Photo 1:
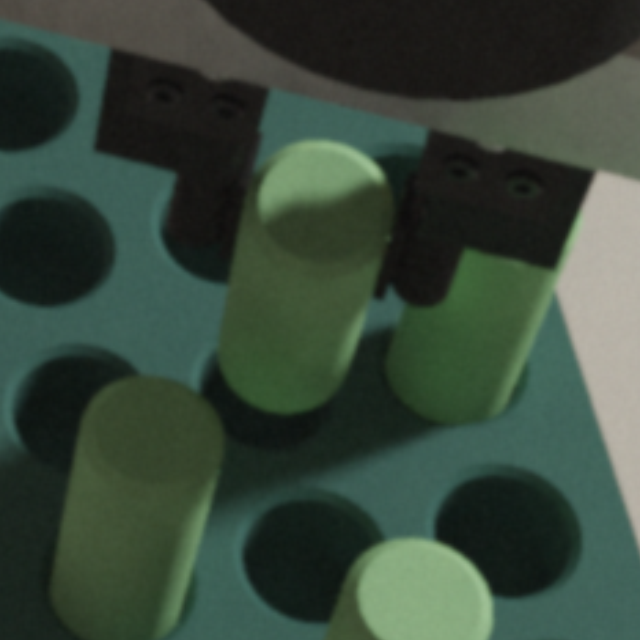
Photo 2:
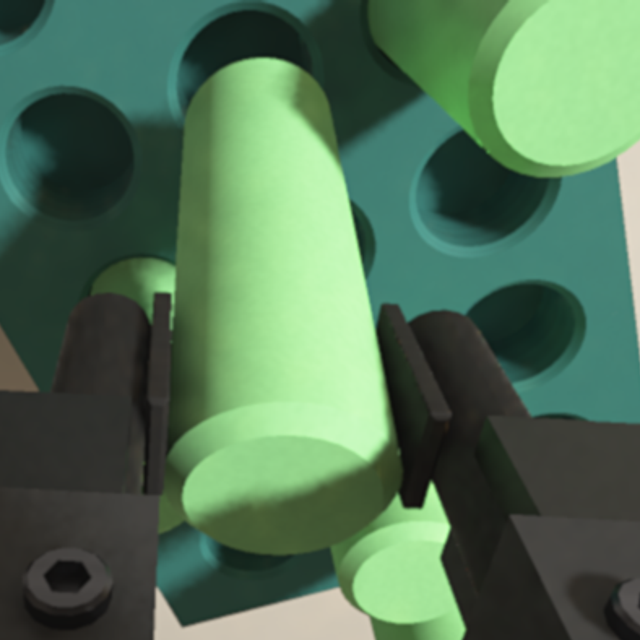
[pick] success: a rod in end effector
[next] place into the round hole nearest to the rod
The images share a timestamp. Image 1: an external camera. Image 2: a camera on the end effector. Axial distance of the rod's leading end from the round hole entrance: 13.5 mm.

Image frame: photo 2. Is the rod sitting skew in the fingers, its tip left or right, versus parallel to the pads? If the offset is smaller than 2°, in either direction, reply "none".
none

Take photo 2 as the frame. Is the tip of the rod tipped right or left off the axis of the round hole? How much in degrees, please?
right, 1°

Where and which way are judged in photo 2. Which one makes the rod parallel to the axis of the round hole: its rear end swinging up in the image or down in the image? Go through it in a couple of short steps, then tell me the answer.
Tip at (256, 124)
50 mm back along its center line: (273, 384)
If it were straight, that would be at (301, 287)
The difference has a component of 103.9 px down in the image
At about 9.82 px/mm, that's 103.9 / 9.82 = 10.6 mm
Its rear end leans asin(10.6 / 50) = 12° that way, so its tip points up in the image
Answer: up

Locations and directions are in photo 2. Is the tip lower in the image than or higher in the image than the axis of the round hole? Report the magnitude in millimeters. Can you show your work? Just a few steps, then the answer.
Tip at (256, 124), round hole at (245, 86)
Gap along the axis ≈ 13.5 mm
Pushed straight in, it lands at (249, 99)
Its miss has a component of 13.0 px down in the image
Scale that way ≈ 6.93 px/mm
Offset = 13.0 / 6.93 = 1.9 mm
Answer: lower, 1.9 mm
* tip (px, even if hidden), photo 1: (282, 354)
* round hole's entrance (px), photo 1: (266, 385)
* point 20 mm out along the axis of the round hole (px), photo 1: (285, 320)
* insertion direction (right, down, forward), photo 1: [0.00, 0.54, 0.84]
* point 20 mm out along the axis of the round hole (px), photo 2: (255, 123)
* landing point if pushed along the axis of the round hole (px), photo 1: (269, 397)

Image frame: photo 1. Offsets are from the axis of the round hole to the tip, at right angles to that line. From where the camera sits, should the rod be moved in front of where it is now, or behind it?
behind

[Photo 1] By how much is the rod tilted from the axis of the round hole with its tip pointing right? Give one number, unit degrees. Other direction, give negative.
+1
